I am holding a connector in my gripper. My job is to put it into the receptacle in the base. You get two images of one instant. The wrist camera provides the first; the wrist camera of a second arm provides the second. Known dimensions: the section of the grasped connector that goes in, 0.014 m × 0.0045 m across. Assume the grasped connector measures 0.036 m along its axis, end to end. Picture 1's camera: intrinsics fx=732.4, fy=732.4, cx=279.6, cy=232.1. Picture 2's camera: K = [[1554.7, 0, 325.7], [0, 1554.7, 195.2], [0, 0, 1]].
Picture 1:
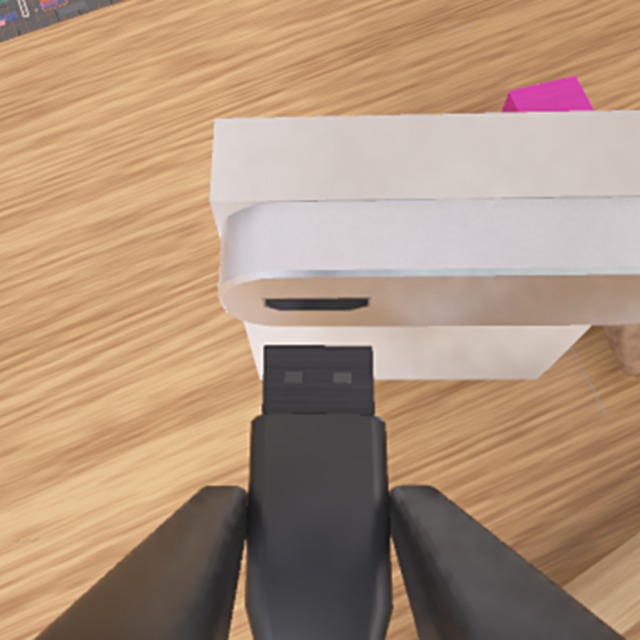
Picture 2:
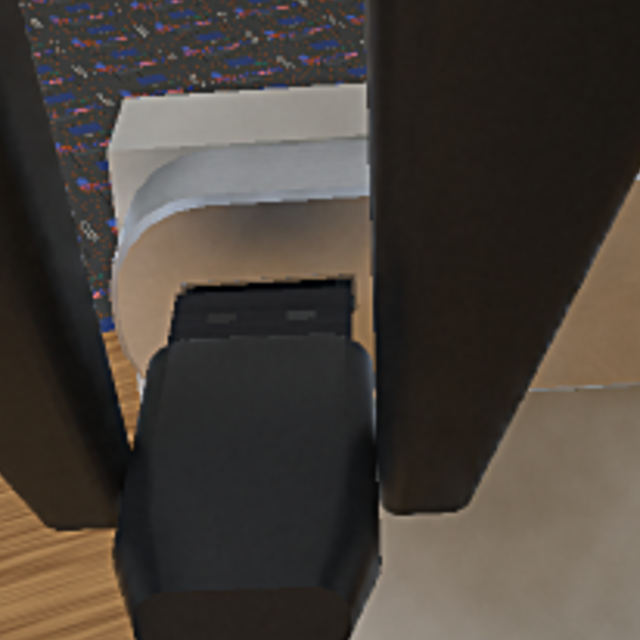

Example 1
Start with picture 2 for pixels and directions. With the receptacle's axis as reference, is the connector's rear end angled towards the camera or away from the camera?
away

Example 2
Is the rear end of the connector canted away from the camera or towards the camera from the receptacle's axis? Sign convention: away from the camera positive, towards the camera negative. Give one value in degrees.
2

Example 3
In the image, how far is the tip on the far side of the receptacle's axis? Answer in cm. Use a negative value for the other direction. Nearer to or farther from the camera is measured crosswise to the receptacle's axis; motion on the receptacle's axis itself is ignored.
-0.35

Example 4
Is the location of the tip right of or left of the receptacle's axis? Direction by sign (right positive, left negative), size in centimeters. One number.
-0.04
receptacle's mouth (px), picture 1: [316, 304]
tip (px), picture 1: [317, 349]
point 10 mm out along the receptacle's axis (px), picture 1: [317, 374]
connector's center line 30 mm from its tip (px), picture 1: [318, 605]
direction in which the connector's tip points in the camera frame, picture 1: [0.02, -0.91, 0.40]
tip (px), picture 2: [265, 313]
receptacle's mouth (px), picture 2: [270, 307]
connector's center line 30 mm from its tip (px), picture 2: [247, 558]
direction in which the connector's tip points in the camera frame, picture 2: [0.00, -0.45, 0.89]
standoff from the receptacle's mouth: 0.75 cm
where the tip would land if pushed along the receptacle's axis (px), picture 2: [268, 270]
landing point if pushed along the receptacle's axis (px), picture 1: [317, 295]
